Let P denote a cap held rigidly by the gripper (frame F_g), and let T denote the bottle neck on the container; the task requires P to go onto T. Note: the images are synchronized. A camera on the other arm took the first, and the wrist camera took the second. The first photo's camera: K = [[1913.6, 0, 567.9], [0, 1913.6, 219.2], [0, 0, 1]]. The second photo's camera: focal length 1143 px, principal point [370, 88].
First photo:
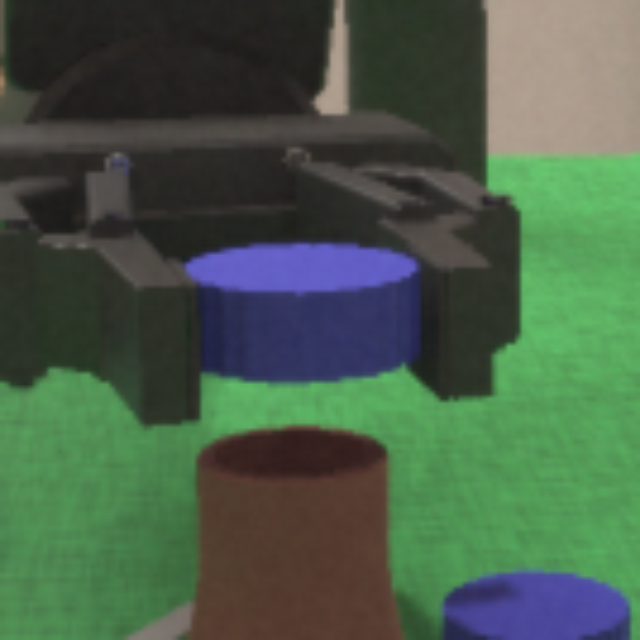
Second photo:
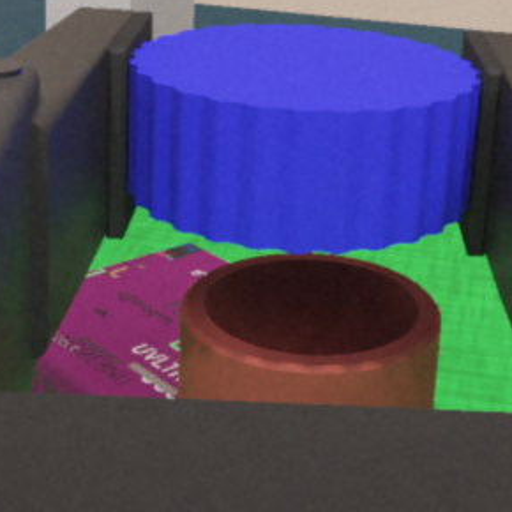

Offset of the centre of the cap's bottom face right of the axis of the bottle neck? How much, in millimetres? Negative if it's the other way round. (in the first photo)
+2
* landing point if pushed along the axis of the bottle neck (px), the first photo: [303, 446]
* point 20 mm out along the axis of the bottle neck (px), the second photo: [322, 133]
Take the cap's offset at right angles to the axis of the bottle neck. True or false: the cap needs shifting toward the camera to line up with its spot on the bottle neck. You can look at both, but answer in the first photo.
True
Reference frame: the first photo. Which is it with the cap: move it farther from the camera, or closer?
Move it closer to the camera, 3 mm.
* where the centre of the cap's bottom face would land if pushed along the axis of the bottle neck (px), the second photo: [292, 312]
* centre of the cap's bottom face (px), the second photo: [300, 185]
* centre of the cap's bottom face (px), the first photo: [302, 353]
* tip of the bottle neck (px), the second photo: [312, 303]
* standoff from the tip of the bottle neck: 15 mm
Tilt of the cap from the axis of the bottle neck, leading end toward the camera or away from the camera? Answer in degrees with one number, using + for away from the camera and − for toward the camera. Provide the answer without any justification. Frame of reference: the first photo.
0
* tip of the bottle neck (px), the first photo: [293, 451]
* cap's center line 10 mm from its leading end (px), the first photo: [301, 290]
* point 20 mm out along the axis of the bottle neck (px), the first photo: [291, 325]
